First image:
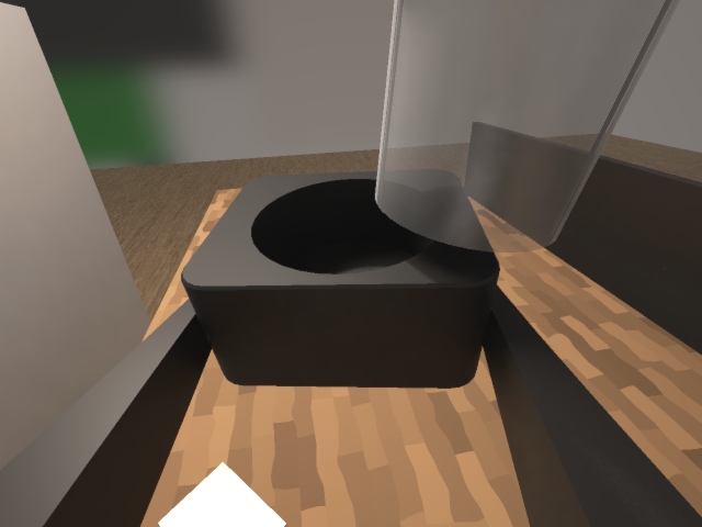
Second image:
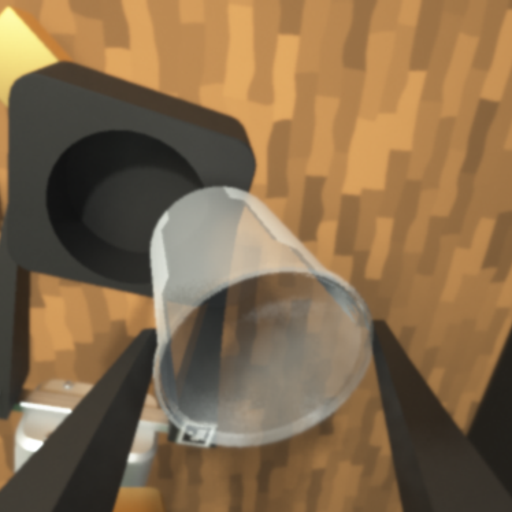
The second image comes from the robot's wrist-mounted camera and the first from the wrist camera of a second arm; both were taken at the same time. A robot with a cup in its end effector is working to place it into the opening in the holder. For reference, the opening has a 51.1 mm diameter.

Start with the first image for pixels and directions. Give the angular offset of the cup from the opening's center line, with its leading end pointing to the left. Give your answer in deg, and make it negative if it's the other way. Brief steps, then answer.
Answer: Leading end at (462, 206)
30 mm back along its center line: (501, 69)
If it were straight, that would be at (481, 70)
The difference has a component of 23.0 px to the right
At about 5.21 px/mm, that's 23.0 / 5.21 = 4.4 mm
Its back end leans asin(4.4 / 30) = 8° that way, so its leading end points to the left
=> 8
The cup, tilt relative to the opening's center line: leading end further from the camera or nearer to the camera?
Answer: nearer
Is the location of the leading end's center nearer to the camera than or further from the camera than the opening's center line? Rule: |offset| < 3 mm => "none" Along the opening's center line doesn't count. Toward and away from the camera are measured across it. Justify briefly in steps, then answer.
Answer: The first image: leading end at (462, 206), opening at (346, 216)
The second image: leading end at (217, 252), opening at (130, 215)
Let g be the gap along the axis, d the offset away from the first image's camera, and s the offset to the right in the first image
s ≈ 30.0 mm
In the first image it looks 0.1 mm out along the axis: 0.88 g + 0.47 d - 0.08 s = 0.1
In the second image it looks 0.9 mm out along the axis: 0.4 g - 0.91 d - 0.06 s = 0.9
Solving: g = 3.6 mm, d = -1.4 mm
=> none
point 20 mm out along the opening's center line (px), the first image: (340, 141)
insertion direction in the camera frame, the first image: [0.07, 0.81, 0.59]
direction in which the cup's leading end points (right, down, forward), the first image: [-0.09, 0.83, 0.54]
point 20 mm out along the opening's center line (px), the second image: (121, 242)
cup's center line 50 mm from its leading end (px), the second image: (256, 339)
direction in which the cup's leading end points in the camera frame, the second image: [-0.26, -0.57, 0.78]
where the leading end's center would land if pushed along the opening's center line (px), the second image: (217, 247)
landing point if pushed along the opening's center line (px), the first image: (461, 219)
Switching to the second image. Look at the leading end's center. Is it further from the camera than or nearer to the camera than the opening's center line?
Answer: further
